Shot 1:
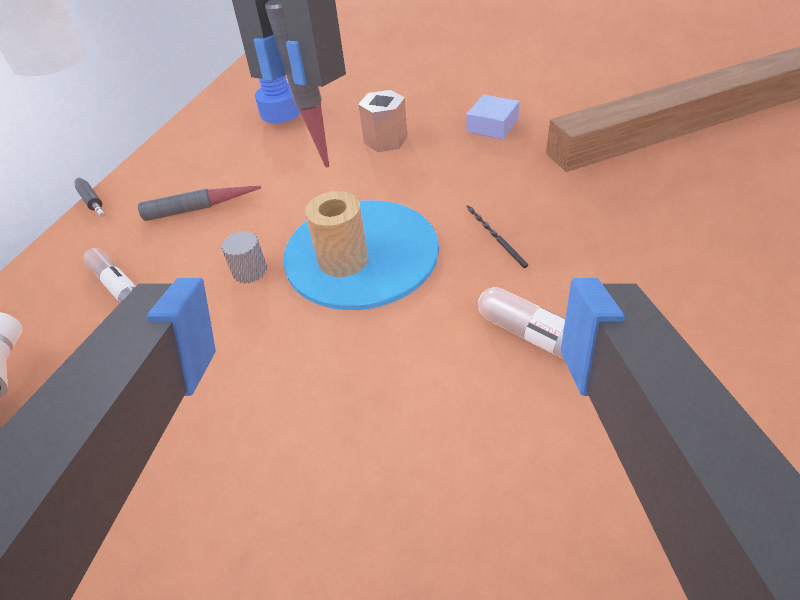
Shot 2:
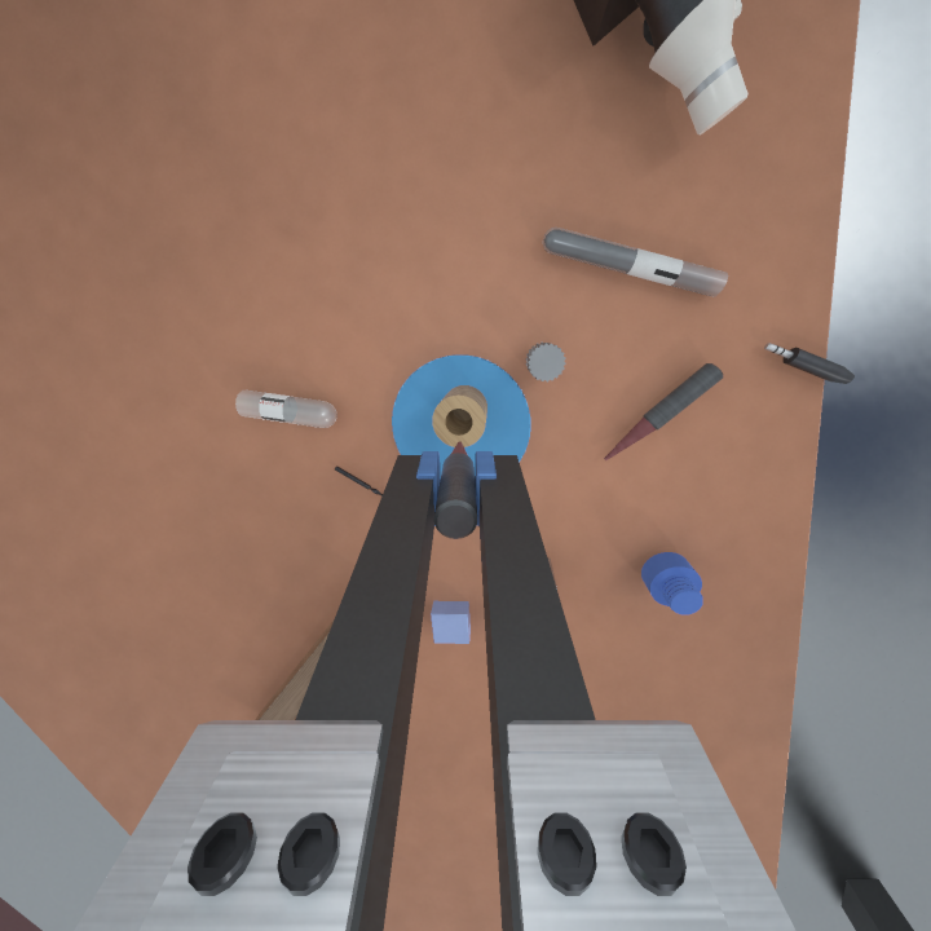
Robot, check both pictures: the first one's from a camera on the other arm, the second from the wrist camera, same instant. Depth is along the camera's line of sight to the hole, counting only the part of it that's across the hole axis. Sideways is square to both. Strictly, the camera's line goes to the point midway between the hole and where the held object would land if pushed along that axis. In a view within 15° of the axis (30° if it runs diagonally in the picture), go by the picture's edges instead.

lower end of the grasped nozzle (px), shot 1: (327, 166)
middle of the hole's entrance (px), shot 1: (332, 207)
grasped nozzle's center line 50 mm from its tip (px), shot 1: (296, 58)
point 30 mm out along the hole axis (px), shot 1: (321, 153)
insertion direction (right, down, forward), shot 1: [0.08, 0.68, 0.73]
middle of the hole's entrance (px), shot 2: (458, 422)
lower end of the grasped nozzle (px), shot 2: (459, 443)
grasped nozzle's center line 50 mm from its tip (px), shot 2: (457, 487)
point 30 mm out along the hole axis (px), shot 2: (451, 439)
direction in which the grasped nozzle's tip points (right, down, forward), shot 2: [0.00, -0.34, 0.94]
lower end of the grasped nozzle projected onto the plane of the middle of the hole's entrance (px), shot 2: (463, 431)
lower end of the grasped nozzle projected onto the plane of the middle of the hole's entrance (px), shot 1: (334, 200)

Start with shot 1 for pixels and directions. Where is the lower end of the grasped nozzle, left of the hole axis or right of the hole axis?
right

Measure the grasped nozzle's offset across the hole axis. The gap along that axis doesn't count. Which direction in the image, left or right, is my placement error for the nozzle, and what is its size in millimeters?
Right, 1.5 mm

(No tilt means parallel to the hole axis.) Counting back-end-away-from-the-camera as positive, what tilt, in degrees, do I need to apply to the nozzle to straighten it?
-3 degrees

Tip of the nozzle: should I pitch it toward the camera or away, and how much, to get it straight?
Away, 3°

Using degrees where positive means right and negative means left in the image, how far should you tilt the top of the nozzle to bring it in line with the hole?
4°

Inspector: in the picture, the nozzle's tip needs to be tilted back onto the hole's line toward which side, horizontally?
Left

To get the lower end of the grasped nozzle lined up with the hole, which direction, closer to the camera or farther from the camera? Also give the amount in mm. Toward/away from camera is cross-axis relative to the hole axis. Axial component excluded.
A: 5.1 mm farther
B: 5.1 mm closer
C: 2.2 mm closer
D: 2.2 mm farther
B
